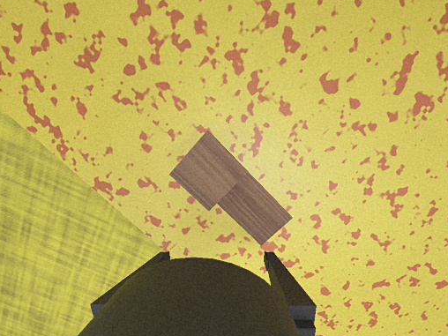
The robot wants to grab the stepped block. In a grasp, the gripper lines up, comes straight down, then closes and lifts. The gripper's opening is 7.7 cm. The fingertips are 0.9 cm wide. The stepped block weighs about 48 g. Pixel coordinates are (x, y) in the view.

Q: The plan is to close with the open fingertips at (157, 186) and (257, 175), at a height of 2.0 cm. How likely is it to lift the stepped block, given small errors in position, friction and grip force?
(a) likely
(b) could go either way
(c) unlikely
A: b
